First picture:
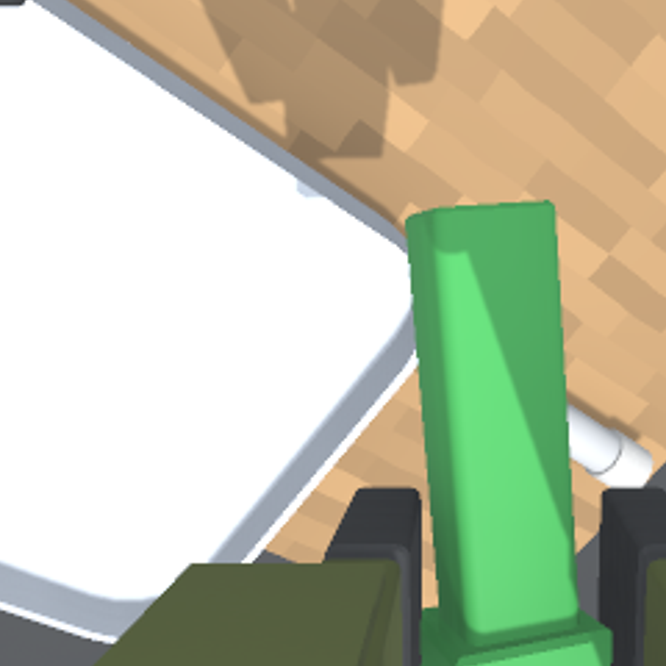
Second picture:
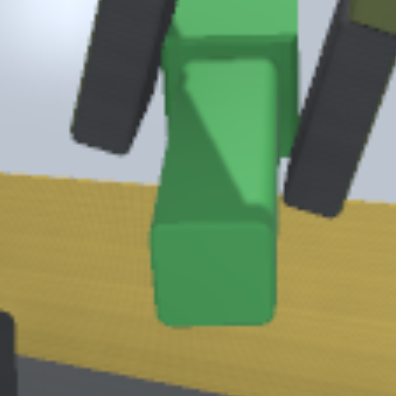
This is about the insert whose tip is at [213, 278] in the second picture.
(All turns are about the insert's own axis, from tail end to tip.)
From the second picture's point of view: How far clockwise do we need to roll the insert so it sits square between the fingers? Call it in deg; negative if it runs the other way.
18
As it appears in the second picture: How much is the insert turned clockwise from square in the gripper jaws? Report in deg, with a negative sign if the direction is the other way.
-18
